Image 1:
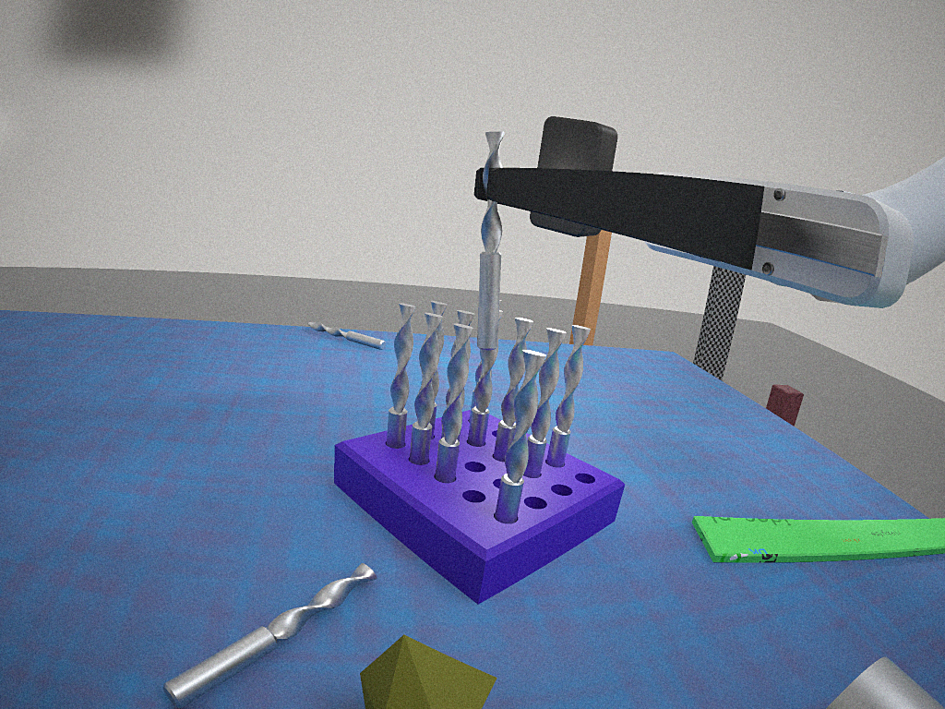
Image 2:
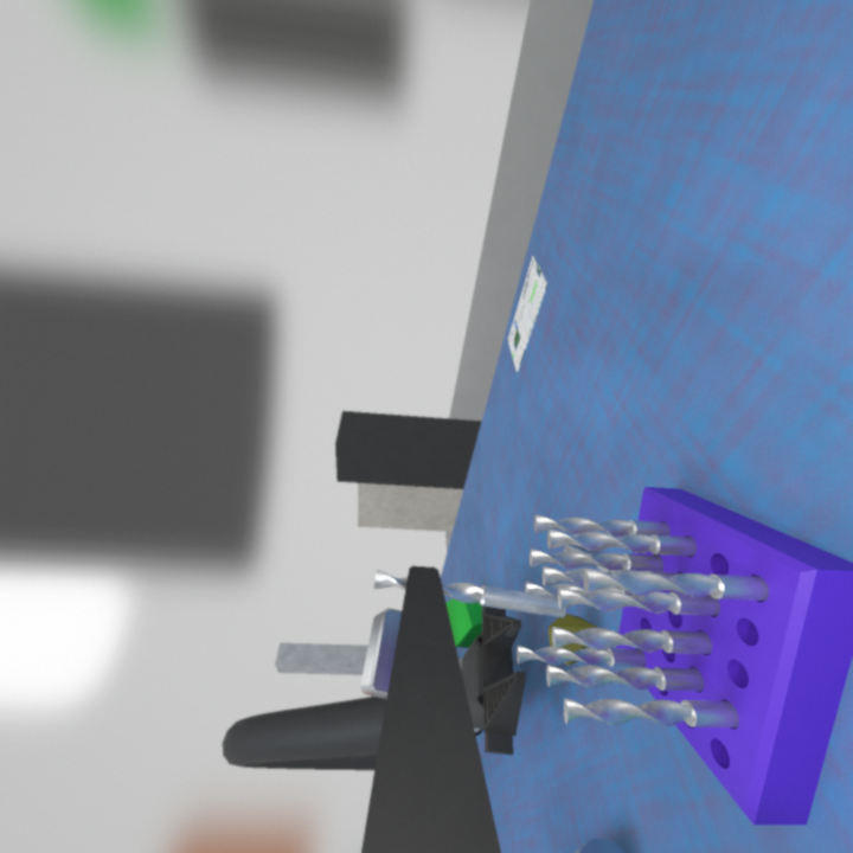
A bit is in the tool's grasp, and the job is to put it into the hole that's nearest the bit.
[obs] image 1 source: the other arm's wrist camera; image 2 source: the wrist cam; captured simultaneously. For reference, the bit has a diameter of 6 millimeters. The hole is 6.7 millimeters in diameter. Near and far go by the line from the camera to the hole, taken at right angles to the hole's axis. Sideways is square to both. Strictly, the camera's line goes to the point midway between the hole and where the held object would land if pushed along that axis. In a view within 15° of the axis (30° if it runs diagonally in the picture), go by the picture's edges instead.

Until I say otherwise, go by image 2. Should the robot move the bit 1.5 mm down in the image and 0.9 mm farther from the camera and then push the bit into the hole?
Not yet. Swing the bit's rear end 6° down in the image, pivoting on its leading end. Then make that move, and slide it straight in.
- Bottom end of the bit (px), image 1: [487, 348]
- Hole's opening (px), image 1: [475, 466]
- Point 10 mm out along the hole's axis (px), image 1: [479, 438]
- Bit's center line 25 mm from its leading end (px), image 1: [490, 260]
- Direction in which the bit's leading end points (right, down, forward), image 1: [-0.03, 0.97, 0.24]
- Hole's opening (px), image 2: [675, 617]
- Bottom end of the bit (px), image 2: [564, 607]
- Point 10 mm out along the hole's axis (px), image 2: [646, 616]
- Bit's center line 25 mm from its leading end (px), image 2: [488, 596]
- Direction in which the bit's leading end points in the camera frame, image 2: [0.98, 0.17, 0.06]
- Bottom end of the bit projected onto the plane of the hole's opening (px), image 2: [675, 612]
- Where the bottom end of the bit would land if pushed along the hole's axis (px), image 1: [471, 464]
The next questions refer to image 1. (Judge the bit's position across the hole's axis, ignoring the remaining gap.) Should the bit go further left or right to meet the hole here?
right
